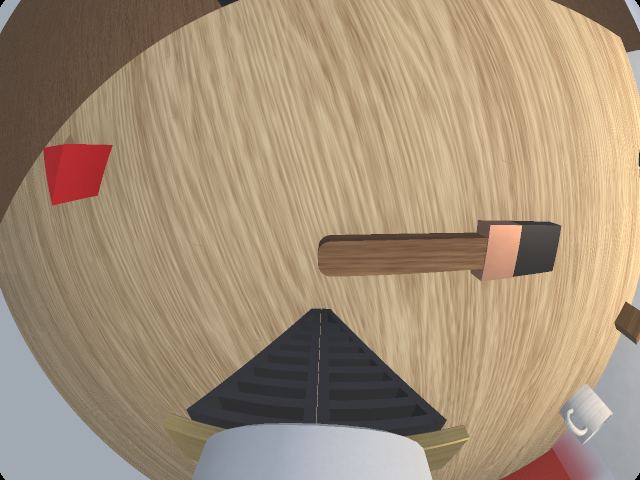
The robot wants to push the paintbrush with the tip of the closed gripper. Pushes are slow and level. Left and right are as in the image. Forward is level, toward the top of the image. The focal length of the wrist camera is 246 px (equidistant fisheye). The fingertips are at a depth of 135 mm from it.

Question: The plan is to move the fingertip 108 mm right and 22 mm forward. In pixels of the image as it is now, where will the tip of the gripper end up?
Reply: [493, 276]

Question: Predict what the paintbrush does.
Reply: It slides along with almost no turn.
